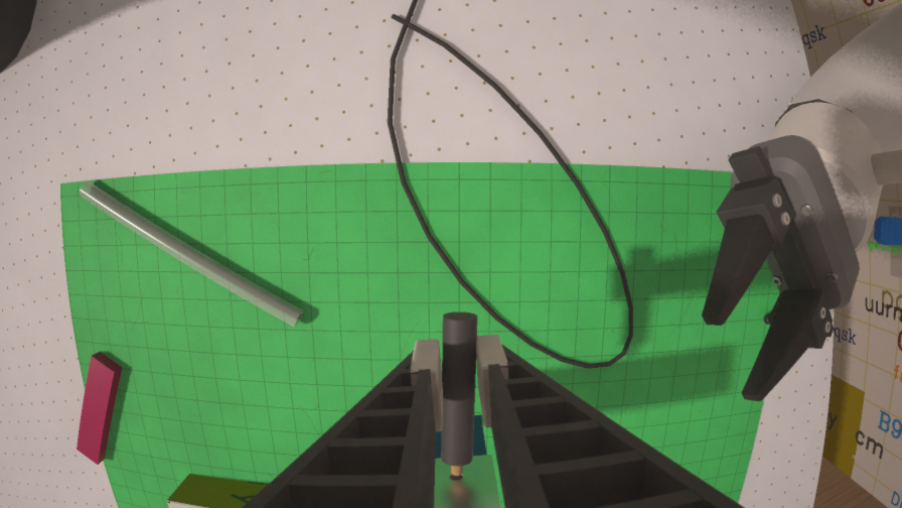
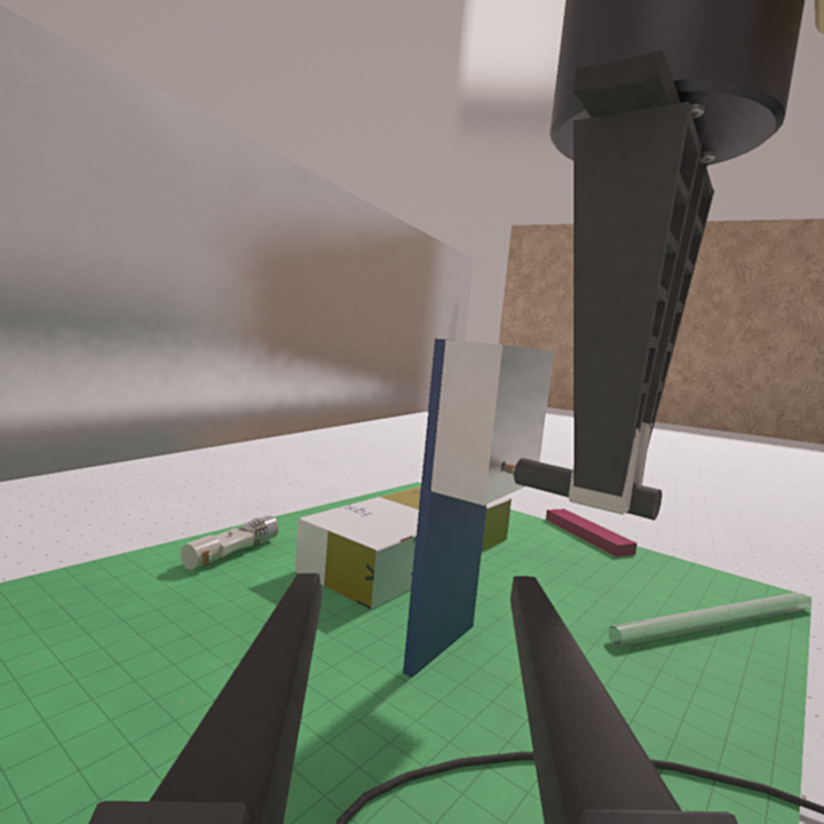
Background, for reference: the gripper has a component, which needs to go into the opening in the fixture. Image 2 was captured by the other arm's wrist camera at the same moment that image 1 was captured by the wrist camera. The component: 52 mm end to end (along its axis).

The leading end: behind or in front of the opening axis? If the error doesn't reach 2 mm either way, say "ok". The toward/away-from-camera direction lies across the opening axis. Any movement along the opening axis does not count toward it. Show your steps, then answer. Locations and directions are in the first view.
The first view: leading end at x=456, y=472, opening at x=456, y=476
The second view: leading end at x=506, y=467, opening at x=503, y=466
Let g be the gap along the axis, d the offset away from the first view's camera, and s the offset to the right in the first view
s ≈ 0.2 mm
In the first view it looks 1.3 mm out along the axis: 0.83 g + 0.55 d = 1.3
In the second view it looks 0.1 mm across the axis (down is positive): 0.97 d + 0.25 s = 0.1
Solving: g = 1.5 mm, d = 0.1 mm
So: ok
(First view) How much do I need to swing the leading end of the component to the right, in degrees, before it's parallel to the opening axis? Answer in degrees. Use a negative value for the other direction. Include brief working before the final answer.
Leading end at x=456, y=472
50 mm back along its center line: x=460, y=323
If it were straight, that would be at x=444, y=323
The difference has a component of 15.5 px to the right
At about 3.52 px/mm, that's 15.5 / 3.52 = 4.4 mm
Its rear end leans asin(4.4 / 50) = 5° that way, so its leading end points to the left
So: 5
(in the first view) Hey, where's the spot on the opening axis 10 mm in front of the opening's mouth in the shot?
x=454, y=450
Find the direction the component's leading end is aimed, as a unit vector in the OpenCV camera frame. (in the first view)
[-0.02, 0.99, 0.13]
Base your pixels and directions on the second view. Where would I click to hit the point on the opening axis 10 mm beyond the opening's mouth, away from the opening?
x=528, y=472
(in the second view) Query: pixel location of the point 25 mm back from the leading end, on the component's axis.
x=572, y=483
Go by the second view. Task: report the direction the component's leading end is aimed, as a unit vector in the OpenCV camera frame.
[-0.77, -0.15, 0.62]
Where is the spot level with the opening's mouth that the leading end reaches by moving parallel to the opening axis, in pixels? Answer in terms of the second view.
x=502, y=466
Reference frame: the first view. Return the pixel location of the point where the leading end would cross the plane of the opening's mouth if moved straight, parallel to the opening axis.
x=456, y=476
